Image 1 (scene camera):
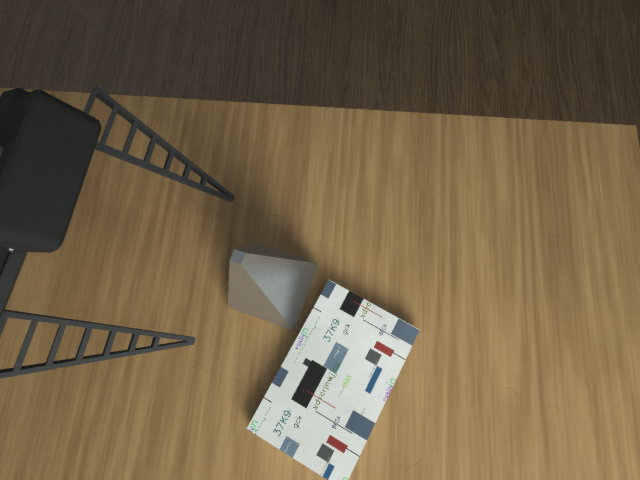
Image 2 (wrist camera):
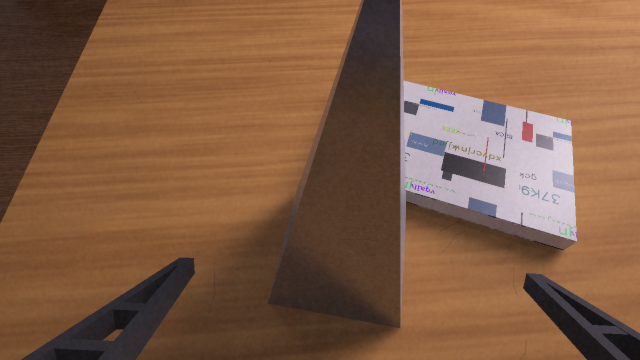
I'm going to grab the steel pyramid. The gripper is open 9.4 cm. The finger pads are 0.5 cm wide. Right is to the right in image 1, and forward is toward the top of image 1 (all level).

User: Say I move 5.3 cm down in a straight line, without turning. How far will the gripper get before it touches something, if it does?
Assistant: All the way
